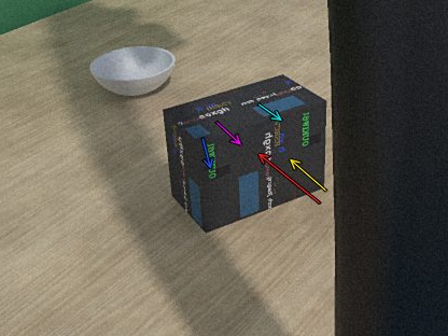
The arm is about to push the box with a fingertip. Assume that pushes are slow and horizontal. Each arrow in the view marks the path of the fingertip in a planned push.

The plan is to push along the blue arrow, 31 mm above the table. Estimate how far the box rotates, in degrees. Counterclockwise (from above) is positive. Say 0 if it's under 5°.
31
